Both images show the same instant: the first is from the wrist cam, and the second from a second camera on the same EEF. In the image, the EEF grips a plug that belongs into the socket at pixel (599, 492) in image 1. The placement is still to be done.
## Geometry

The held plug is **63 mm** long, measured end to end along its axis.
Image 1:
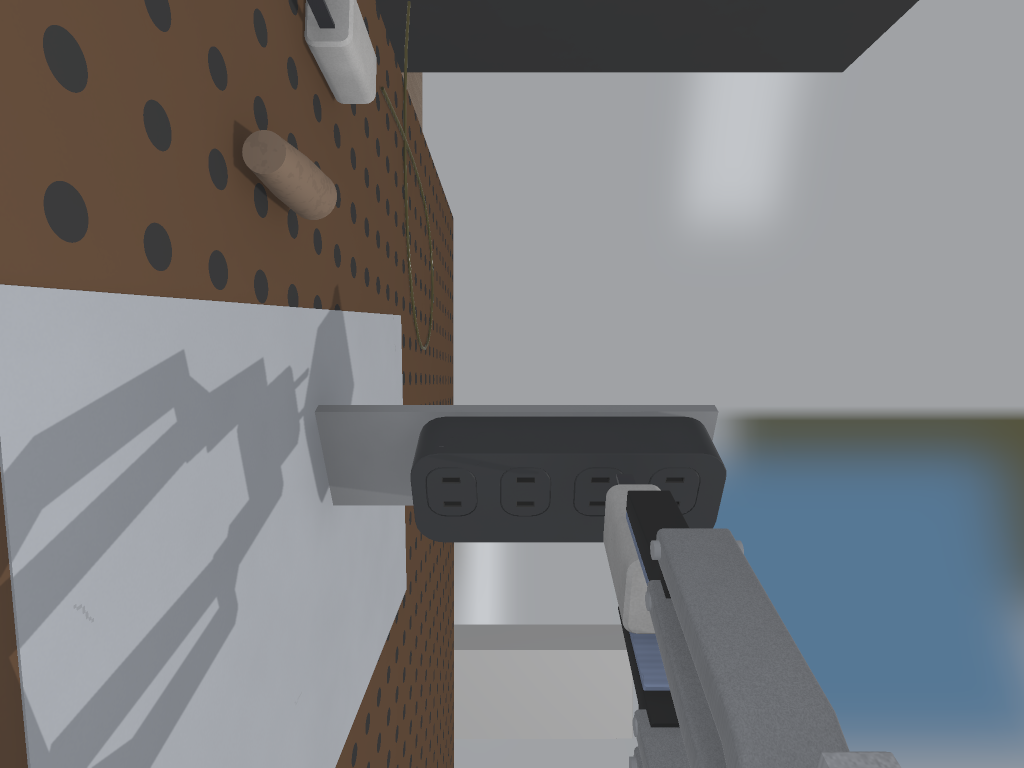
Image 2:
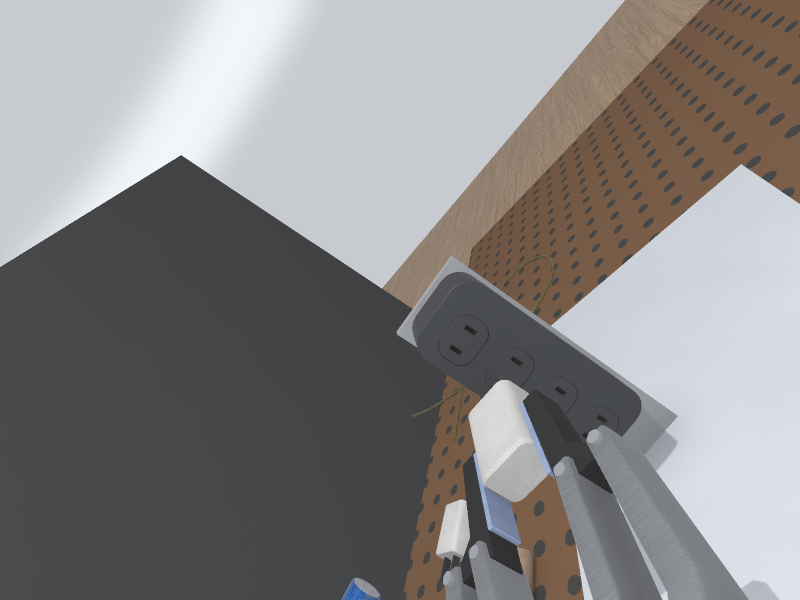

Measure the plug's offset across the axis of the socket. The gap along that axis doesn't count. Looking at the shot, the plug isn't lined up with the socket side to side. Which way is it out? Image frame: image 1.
Right
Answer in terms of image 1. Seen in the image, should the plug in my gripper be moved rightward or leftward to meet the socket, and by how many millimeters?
Leftward, 9.6 mm
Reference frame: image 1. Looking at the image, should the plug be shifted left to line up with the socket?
Yes
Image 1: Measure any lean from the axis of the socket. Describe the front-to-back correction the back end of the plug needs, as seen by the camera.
Leaning away from the camera
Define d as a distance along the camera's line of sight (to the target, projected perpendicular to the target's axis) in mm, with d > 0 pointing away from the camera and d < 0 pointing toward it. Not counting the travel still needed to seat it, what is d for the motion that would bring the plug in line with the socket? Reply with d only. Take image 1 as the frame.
7.5
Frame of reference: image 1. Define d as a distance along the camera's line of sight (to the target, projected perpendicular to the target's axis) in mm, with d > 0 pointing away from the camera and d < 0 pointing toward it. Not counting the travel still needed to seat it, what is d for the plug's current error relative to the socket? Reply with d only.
-7.5
